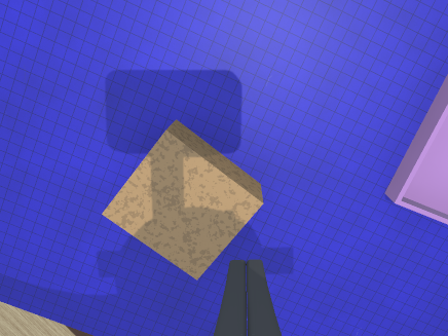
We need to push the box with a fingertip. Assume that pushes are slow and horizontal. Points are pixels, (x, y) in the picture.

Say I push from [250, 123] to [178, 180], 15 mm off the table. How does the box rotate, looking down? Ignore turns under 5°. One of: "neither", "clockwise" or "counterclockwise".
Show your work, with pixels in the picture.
In the picture, it goes mostly left.
The center of mass is at [186, 198]. Projected to the push's height, it's at [187, 194].
The push's line passes above the center of mass.
Pushing left, above the center of mass, turns it counterclockwise.
Answer: counterclockwise
